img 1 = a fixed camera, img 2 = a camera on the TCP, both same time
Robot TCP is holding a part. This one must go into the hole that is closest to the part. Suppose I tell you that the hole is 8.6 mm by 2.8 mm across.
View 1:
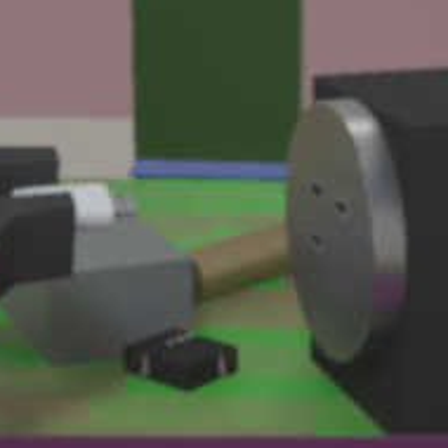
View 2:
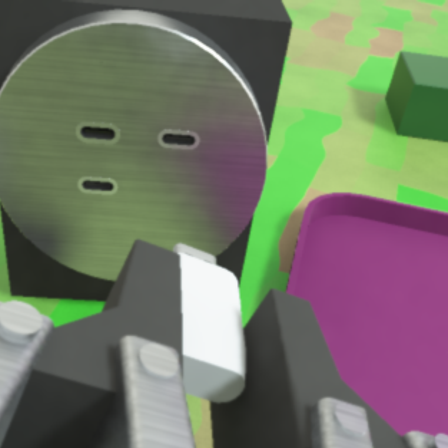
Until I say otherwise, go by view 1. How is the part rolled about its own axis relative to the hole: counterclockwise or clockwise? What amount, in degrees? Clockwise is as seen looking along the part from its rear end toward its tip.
Clockwise, 19 degrees
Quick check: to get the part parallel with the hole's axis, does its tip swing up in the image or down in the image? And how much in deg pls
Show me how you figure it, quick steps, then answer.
Tip at x=134, y=204
10 mm back along its center line: x=96, y=206
If it were straight, that would be at x=96, y=207
The difference has a component of 0.8 px up in the image
At about 3.81 px/mm, that's 0.8 / 3.81 = 0.2 mm
Its rear end leans asin(0.2 / 10) = 1° that way, so its tip points down in the image
Final answer: Up, 1 degree
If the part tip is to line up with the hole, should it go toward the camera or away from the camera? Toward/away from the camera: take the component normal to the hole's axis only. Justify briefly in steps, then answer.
View 1: tip at x=134, y=204, hole at x=341, y=207
View 2: tip at x=194, y=254, hole at x=178, y=139
Let g be the gap along the axis, d the offset away from view 1's camera, and s the offset downward in view 1
s ≈ -5.3 mm
In view 1 it looks 54.2 mm out along the axis: 0.94 g + 0.34 d = 54.2
In view 2 it looks 2.0 mm across the axis (right is positive): -0.99 d + 0.14 s = 2.0
Solving: g = 58.7 mm, d = -2.8 mm
Final answer: Away
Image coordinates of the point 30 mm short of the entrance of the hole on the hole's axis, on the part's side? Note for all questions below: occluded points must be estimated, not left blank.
x=236, y=216
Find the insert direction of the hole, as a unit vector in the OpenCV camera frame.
[0.97, -0.07, 0.24]
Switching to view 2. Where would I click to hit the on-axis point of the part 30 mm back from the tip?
x=199, y=372
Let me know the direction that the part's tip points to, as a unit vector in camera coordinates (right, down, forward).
[0.00, -0.68, 0.74]
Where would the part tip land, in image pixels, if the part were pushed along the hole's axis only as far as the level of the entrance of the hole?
x=185, y=117
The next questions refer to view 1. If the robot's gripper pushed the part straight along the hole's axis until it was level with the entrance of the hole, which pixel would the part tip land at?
x=343, y=187
